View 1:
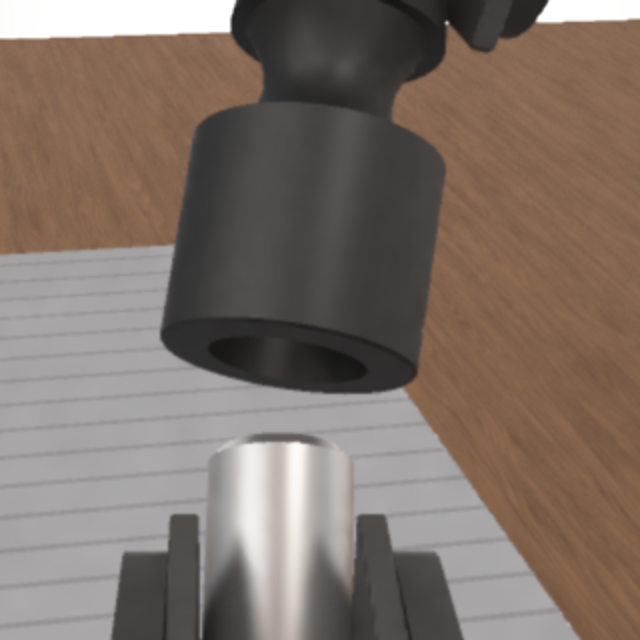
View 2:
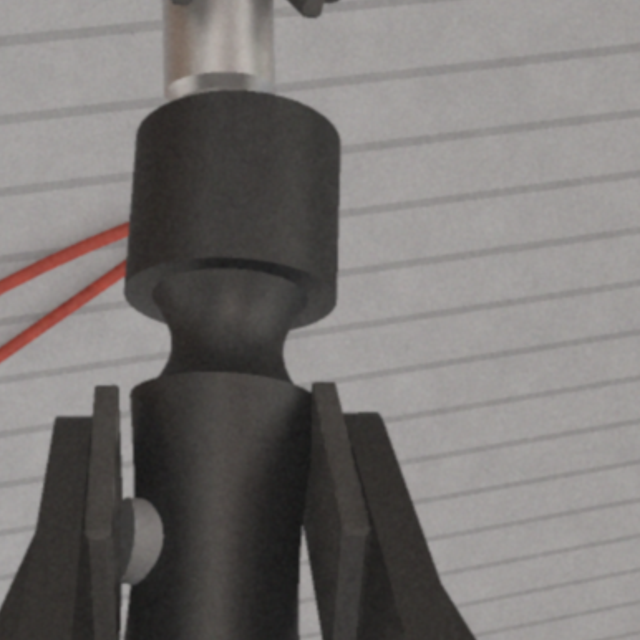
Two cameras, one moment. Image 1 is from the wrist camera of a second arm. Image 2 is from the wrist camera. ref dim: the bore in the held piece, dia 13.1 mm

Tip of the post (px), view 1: (281, 451)
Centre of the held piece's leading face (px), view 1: (287, 360)
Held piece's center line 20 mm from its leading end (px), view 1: (323, 128)
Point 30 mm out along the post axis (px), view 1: (288, 129)
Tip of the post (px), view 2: (219, 104)
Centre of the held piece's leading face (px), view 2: (237, 142)
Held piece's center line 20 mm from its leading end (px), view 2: (228, 323)
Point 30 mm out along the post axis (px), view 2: (225, 378)
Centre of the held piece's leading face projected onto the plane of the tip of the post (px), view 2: (236, 86)
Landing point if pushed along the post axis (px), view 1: (285, 431)
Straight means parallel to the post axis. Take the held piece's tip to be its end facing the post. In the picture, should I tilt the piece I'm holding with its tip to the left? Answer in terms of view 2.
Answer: Yes
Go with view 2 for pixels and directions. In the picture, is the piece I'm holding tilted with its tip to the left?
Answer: No
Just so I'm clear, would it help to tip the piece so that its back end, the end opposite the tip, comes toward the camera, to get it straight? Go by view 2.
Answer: No
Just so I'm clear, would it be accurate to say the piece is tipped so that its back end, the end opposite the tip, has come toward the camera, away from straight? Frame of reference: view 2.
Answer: Yes
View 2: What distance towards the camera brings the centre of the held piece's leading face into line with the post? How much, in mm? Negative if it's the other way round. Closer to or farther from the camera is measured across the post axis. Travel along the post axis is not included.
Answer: -5
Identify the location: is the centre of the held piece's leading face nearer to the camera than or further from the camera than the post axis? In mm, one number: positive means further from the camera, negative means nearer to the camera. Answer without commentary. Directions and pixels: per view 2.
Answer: -5
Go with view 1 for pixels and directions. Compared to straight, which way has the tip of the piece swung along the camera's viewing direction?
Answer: Away from the camera
